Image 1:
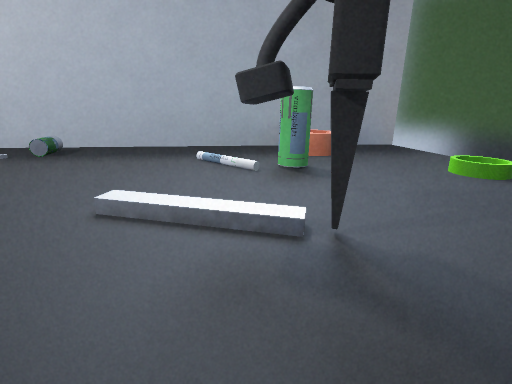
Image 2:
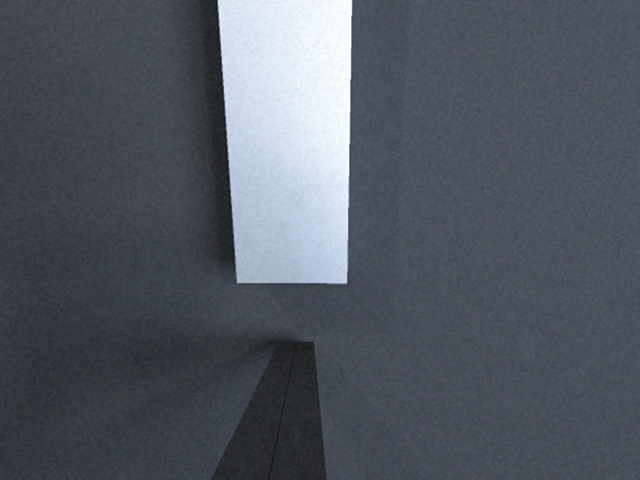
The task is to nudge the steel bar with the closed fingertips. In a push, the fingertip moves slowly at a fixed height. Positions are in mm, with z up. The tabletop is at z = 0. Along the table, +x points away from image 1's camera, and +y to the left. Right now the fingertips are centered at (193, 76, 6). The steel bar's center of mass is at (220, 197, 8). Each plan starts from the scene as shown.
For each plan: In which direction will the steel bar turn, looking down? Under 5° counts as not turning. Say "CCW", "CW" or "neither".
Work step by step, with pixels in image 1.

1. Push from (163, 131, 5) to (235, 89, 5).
Center of mass: (198, 210)
Path: (272, 240) to (310, 211)
Looking along the push, its line passes 86 mm right of the center of mass.
Pushing on the right turns it counterclockwise.
Answer: CCW

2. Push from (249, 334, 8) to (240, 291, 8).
Center of mass: (198, 210)
Path: (70, 198) to (108, 201)
The line of the push goes through the center of mass.
That leaves almost no lever to turn it.
Answer: neither

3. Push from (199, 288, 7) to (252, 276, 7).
Center of mass: (198, 210)
Path: (90, 216) to (128, 199)
Looking along the push, its line passes 84 mm left of the center of mass.
Pushing on the left turns it clockwise.
Answer: CW
